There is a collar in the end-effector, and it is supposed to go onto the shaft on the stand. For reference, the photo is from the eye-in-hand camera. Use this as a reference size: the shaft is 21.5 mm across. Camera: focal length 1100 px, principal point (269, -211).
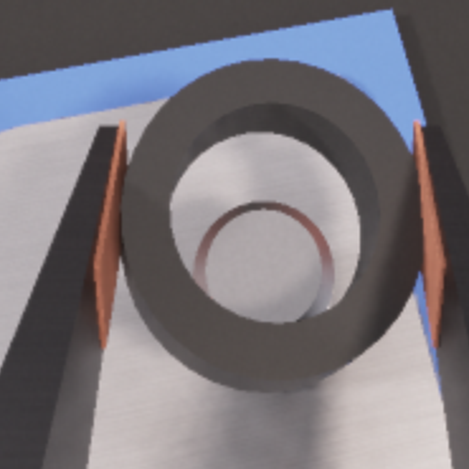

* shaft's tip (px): (263, 268)
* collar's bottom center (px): (264, 230)
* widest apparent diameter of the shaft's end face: 122 px
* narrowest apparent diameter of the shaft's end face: 115 px
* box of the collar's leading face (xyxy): [120, 90, 402, 392]
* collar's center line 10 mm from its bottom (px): (272, 214)
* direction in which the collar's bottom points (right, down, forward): [-0.12, 0.56, 0.82]
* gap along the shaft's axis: 3.3 mm
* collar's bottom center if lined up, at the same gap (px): (263, 261)
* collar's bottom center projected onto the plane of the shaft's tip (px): (264, 237)

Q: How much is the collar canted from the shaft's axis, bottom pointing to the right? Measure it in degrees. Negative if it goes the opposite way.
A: -7

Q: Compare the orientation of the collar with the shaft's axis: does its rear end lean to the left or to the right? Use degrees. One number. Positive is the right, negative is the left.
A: 7

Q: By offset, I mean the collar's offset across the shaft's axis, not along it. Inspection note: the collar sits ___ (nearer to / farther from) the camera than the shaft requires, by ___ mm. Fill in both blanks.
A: Farther from, 4.5 mm

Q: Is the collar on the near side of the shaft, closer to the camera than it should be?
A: No

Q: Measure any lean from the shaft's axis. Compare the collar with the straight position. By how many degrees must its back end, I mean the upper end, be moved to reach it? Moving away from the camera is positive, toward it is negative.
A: +5°

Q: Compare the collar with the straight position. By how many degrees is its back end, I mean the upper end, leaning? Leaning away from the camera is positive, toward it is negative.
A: -5°
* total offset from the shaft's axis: 4.5 mm
